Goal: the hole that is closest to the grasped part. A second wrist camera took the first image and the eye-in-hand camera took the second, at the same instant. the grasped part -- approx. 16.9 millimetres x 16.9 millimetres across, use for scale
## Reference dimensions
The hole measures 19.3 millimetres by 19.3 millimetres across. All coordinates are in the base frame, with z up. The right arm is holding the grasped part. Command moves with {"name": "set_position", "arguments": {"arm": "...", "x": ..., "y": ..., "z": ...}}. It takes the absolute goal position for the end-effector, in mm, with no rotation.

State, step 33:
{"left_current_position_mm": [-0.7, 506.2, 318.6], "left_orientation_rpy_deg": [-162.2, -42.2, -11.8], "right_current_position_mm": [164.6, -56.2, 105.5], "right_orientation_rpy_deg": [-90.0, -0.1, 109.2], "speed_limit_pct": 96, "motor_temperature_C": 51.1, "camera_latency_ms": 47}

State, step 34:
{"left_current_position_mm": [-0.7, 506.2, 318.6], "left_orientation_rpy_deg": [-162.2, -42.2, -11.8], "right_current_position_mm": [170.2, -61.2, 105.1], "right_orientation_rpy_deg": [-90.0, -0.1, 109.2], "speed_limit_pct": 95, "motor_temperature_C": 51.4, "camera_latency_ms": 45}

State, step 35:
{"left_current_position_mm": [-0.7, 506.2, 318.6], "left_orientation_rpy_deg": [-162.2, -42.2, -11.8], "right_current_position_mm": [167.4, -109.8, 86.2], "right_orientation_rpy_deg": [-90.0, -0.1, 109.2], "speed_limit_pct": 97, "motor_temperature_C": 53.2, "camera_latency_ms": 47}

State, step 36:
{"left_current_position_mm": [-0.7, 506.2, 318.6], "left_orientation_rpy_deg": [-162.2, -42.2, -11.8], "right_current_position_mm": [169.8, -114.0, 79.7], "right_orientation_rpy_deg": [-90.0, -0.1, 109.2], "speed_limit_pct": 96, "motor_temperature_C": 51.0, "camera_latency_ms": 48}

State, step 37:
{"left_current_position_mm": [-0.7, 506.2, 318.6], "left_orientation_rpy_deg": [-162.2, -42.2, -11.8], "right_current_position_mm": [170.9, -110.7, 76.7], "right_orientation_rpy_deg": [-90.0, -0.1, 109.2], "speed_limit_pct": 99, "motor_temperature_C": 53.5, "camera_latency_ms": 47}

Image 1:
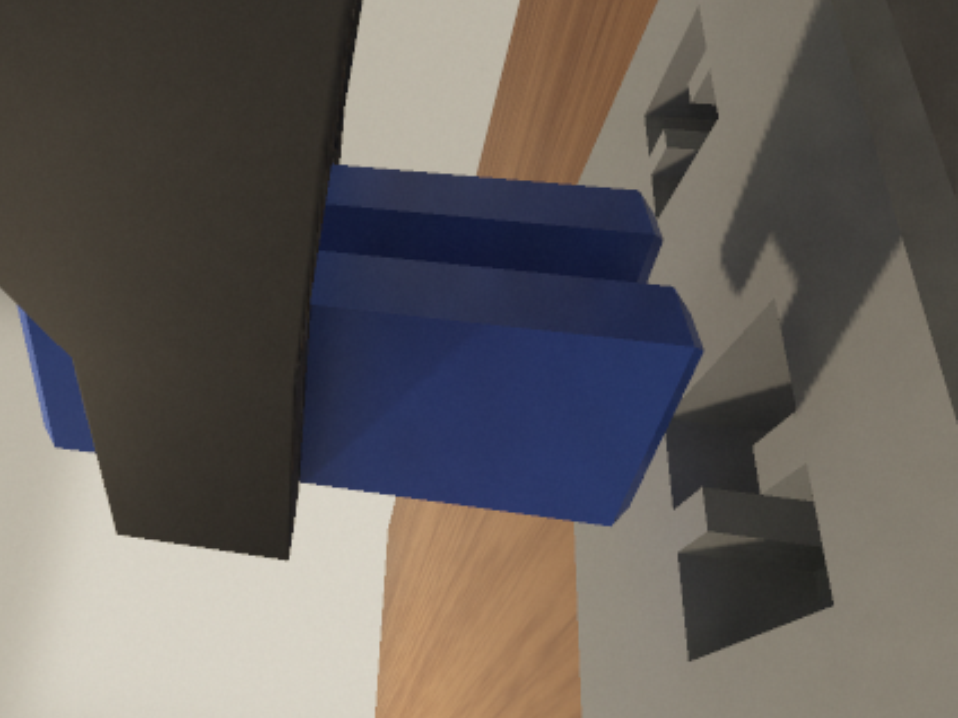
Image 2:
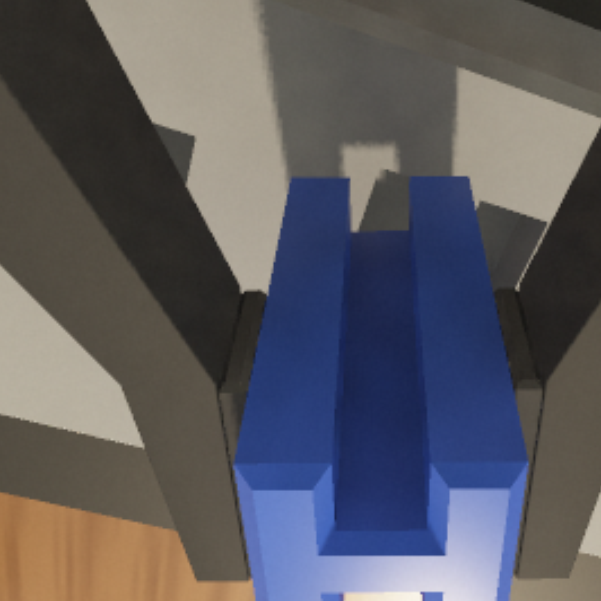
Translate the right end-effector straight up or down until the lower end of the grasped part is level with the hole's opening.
{"name": "set_position", "arguments": {"arm": "right", "x": 170.9, "y": -110.7, "z": 70.4}}
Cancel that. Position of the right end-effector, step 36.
[169.8, -114.0, 79.7]
